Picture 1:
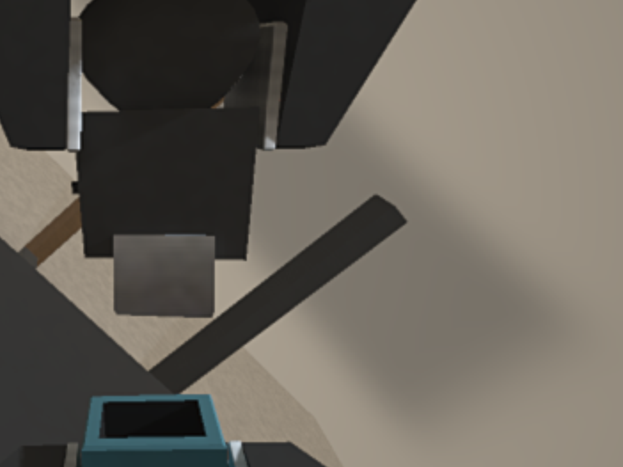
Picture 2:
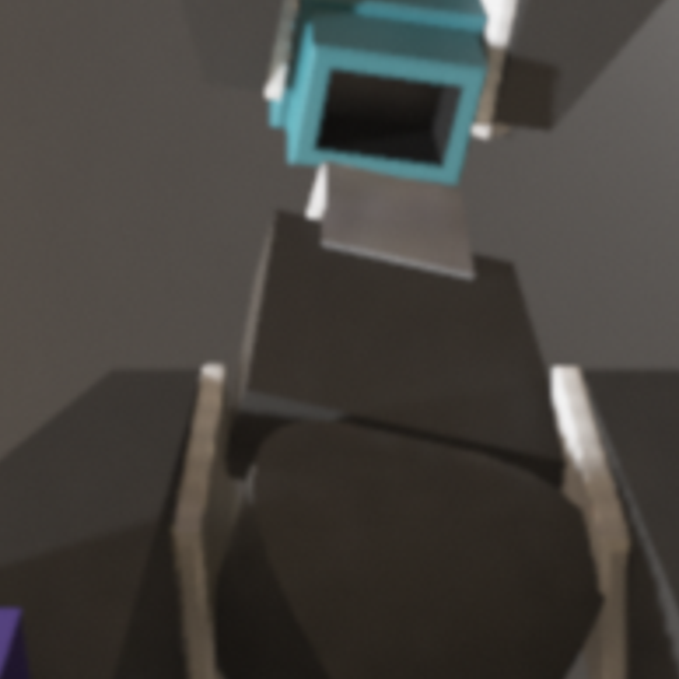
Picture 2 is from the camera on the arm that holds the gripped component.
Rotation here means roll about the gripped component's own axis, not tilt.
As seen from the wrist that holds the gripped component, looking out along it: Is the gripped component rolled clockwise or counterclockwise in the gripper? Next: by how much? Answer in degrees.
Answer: 17° clockwise
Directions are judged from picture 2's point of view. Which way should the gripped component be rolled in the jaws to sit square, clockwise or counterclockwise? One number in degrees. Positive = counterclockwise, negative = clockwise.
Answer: 17
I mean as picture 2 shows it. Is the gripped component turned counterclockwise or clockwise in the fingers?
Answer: clockwise
